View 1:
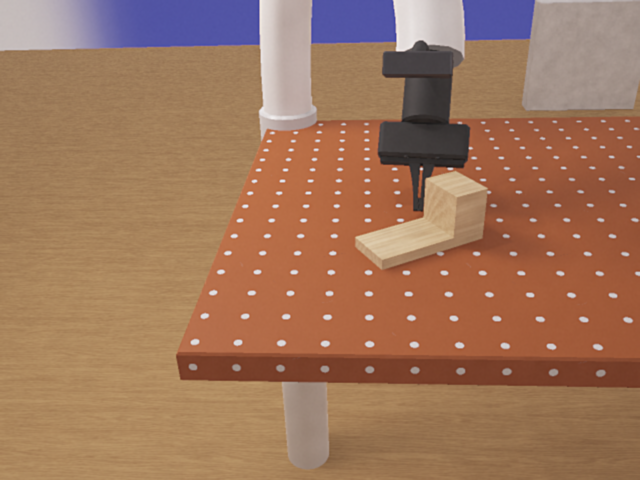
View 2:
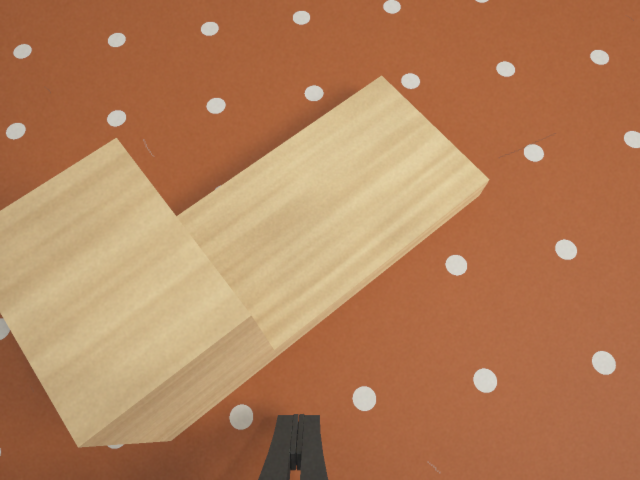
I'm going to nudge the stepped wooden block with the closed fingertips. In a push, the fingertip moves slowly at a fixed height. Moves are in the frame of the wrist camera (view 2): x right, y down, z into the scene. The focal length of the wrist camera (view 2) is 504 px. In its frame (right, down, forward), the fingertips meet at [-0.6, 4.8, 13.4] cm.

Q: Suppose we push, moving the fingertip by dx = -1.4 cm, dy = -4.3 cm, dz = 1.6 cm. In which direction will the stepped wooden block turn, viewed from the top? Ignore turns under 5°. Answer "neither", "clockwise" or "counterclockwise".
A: counterclockwise

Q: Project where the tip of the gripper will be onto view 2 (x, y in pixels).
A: [255, 257]

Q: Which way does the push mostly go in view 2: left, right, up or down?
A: up

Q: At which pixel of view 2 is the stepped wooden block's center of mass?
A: [214, 270]

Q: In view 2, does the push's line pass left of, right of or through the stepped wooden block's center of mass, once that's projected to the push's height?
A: Right of it
